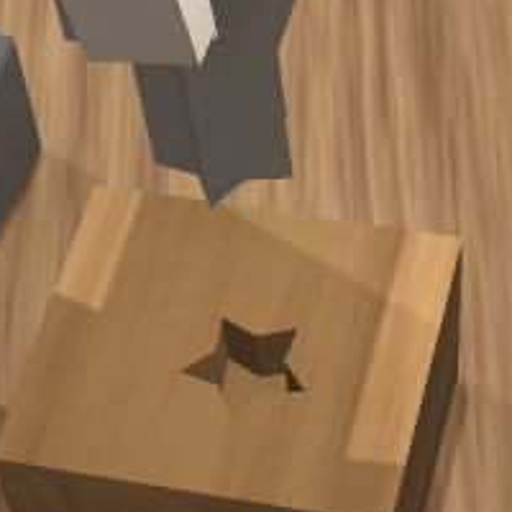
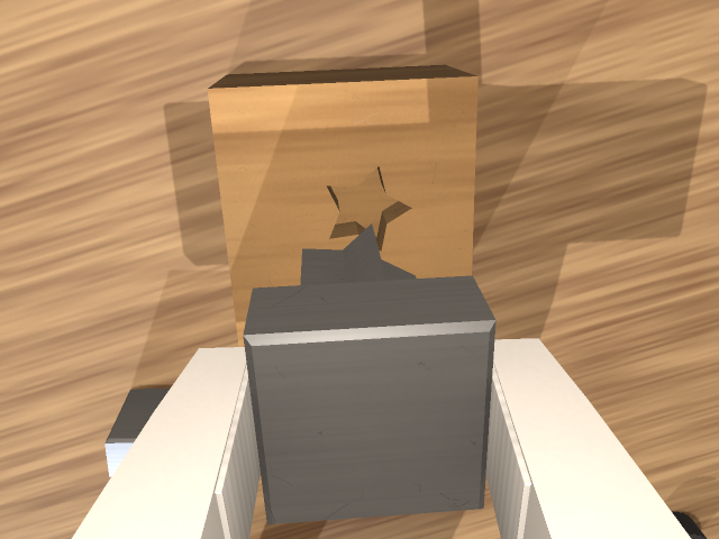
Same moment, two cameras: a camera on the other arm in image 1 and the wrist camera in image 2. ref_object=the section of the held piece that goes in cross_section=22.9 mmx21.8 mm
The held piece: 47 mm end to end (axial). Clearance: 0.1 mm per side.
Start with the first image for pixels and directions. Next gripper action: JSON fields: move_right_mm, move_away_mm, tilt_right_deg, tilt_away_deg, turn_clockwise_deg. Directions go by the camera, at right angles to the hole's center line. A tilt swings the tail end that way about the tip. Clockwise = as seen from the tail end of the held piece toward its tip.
{"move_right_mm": -1.7, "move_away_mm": -5.9, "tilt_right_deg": 2, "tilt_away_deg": -2, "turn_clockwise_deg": 0}
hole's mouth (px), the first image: (246, 364)
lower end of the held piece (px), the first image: (229, 153)
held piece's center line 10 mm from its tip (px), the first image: (220, 104)
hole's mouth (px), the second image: (365, 210)
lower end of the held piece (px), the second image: (354, 278)
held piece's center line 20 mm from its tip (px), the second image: (361, 330)
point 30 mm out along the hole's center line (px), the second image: (377, 249)
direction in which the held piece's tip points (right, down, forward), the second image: [-0.06, -0.42, 0.91]
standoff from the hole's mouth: 44.7 mm
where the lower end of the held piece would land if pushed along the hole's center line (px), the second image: (342, 213)
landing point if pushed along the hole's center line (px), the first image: (252, 338)
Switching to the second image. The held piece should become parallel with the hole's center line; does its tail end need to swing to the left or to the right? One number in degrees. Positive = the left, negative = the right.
-1
